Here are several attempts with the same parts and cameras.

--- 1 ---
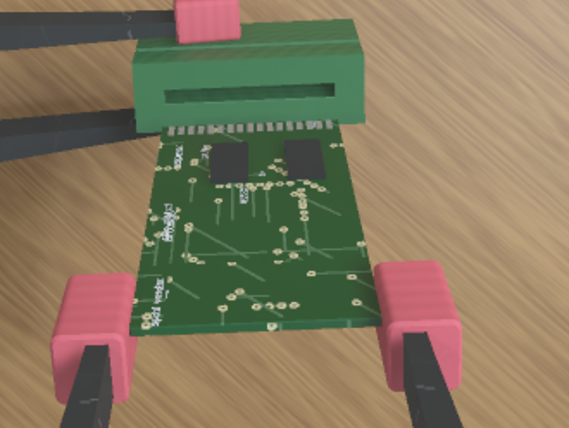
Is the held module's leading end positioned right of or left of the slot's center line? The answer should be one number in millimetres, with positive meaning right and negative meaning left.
0.0

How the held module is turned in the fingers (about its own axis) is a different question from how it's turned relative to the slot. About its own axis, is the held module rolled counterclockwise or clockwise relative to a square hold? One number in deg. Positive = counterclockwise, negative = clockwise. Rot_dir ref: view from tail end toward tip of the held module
0.0

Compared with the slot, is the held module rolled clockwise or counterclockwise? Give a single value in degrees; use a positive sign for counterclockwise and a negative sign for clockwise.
0.0

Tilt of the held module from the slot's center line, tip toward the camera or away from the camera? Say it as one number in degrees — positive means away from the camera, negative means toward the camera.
0.0
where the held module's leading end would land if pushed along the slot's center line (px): (249, 94)
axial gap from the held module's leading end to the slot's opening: 15.5 mm

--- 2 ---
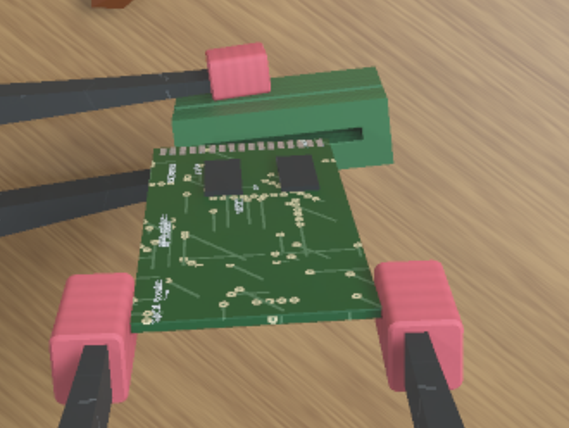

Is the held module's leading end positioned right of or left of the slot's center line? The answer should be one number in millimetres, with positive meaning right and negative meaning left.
-9.2

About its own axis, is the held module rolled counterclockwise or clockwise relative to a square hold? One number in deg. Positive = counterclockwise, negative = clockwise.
0.0

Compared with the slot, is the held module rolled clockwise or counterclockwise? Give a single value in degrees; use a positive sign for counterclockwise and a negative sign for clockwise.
-4.2

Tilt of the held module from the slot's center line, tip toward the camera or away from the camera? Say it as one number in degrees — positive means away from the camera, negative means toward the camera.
0.7
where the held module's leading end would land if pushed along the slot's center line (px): (242, 99)
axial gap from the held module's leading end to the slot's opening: 26.9 mm

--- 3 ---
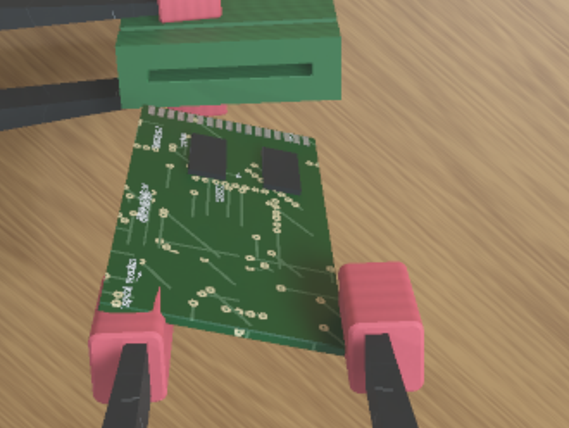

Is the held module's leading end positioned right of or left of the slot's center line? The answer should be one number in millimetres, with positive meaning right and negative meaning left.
-0.2

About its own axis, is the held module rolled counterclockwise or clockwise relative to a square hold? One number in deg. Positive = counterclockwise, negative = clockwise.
-14.9

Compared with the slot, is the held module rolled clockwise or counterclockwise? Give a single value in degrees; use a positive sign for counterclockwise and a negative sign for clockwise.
-14.9

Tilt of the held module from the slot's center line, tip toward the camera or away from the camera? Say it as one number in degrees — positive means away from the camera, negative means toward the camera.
6.8
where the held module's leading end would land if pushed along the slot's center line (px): (228, 65)
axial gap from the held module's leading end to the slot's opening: 23.2 mm

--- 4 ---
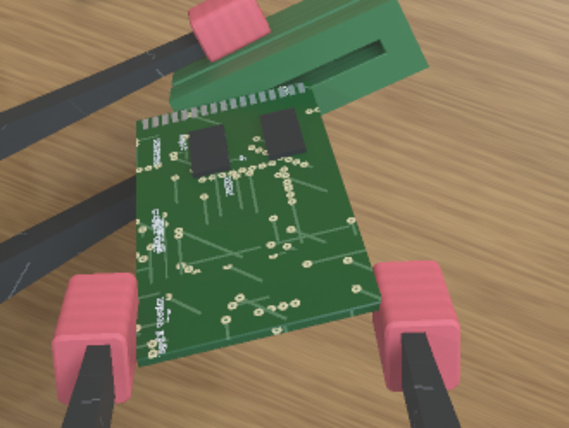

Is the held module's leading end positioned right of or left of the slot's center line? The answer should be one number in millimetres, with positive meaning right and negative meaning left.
-15.5

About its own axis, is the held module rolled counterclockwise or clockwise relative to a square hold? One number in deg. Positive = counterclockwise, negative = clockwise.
8.9

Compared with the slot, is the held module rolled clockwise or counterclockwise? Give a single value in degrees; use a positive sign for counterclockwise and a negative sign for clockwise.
-14.5

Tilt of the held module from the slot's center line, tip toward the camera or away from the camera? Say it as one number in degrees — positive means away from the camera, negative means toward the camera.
-6.2
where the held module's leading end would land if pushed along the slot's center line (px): (223, 100)
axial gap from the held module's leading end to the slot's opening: 1.6 mm

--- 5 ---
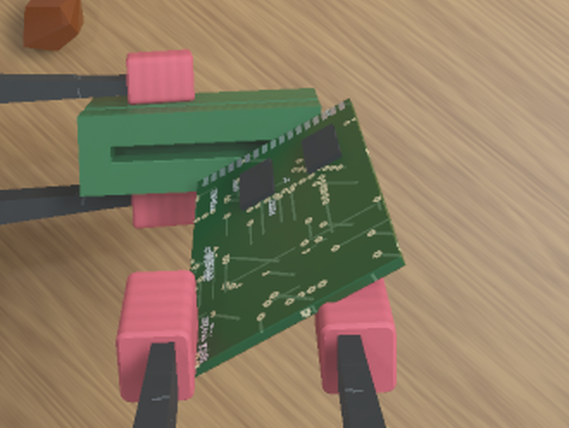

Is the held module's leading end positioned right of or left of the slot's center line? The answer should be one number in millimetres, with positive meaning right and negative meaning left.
15.3

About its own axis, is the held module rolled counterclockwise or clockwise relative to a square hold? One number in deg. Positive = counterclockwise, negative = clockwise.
27.7

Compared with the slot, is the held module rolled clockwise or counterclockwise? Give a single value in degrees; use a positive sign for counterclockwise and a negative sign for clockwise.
27.8

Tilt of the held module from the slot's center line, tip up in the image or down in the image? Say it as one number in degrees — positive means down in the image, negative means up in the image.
-10.3
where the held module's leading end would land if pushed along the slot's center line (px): (274, 141)

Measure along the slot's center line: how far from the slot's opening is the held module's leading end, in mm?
Unclear when looking along the axis: about 0 to 20 mm. A look from the side would help.

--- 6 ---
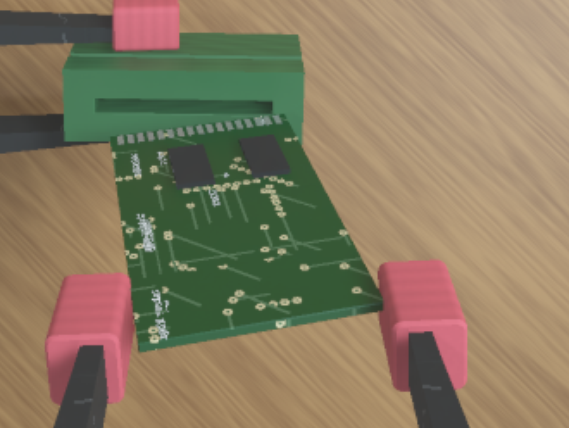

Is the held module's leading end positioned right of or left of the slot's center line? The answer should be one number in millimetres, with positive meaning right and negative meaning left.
3.6

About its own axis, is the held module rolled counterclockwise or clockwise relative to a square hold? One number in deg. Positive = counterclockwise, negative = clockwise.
-0.1

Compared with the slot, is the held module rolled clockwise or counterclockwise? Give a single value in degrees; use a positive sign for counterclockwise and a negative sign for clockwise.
3.6
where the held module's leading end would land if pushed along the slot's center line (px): (200, 110)
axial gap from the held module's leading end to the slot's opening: 8.3 mm

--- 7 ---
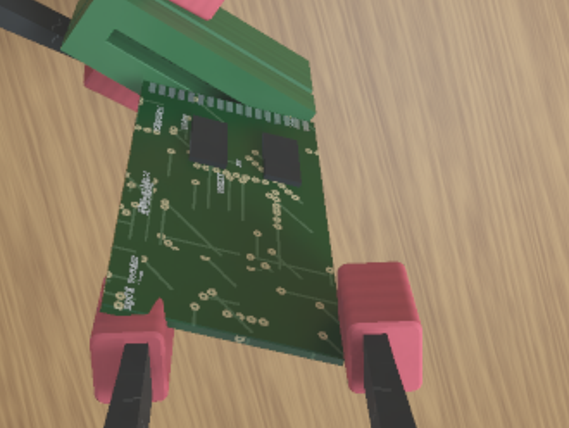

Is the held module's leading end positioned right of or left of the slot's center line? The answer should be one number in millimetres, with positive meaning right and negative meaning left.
8.1

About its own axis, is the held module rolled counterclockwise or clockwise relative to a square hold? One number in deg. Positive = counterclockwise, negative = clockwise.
-18.5

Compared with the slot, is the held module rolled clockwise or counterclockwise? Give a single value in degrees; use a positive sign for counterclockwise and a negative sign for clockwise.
17.9

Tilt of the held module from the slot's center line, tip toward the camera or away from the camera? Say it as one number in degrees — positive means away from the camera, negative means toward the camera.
-0.1
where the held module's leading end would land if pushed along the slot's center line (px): (228, 102)
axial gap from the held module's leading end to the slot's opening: 0.6 mm
